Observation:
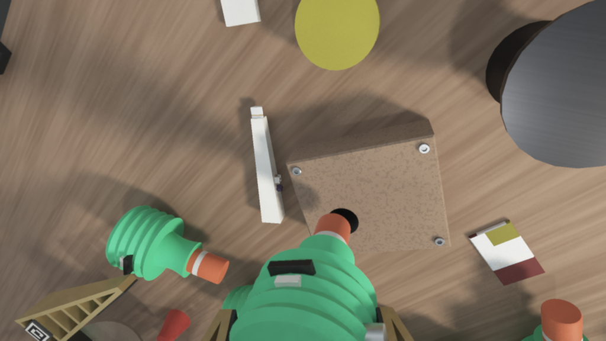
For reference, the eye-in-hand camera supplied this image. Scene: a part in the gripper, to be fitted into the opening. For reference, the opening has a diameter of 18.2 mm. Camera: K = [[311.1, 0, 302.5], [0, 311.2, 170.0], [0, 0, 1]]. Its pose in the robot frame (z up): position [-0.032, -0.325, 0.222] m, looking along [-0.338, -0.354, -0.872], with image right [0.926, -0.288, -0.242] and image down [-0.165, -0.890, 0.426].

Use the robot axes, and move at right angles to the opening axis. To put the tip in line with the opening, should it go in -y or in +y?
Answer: -y
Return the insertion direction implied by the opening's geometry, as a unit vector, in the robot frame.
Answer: [0.00, 0.00, -1.00]
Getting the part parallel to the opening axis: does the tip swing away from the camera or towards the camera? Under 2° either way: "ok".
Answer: ok
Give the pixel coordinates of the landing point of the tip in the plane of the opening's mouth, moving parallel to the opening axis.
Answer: (337, 212)
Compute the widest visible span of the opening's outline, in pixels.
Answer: 32 px
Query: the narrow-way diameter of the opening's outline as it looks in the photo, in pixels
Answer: 26 px
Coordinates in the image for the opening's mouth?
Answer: (342, 221)
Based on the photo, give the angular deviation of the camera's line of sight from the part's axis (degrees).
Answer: 37°
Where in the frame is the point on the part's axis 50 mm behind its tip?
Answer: (313, 302)
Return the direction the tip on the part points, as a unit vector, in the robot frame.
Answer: [0.00, 0.00, -1.00]
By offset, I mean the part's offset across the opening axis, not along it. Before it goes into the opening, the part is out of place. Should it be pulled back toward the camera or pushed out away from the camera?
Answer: Pushed out
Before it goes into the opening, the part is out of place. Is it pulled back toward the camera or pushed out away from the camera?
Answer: Pulled back
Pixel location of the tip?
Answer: (333, 226)
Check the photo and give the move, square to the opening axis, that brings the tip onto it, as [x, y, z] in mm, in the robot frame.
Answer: [1.3, -6.4, 0.0]
